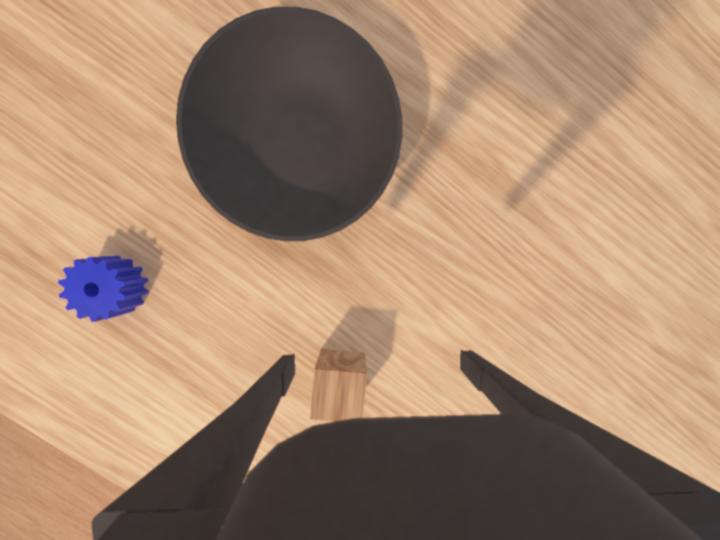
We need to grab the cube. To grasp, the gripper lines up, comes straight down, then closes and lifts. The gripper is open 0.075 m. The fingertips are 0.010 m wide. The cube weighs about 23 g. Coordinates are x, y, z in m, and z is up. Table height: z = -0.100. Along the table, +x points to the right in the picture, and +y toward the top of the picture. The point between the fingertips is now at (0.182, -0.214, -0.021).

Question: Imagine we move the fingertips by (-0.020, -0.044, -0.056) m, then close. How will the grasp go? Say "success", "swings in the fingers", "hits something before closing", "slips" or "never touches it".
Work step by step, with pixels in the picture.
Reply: Open fingertips: (285, 389) and (395, 386)
Their height above the table: 0.023 m
Way in: clear.
The fingers overlap it by 0.011 m from their tips.
Width at the pads: 0.034 m
Once gripped, the pads press on it about 5° from head-on.
Weight: about 23 g
Center of mass: (339, 383), 0.000 m horizontally from the middle of where it's gripped
The pads can hold that.
Answer: success

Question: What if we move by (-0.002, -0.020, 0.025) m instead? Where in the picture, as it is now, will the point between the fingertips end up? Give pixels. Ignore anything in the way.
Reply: (377, 443)

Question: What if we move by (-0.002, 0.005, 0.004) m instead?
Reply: (374, 353)

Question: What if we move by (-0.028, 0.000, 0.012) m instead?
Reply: (312, 374)

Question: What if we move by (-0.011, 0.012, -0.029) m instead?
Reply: (354, 318)
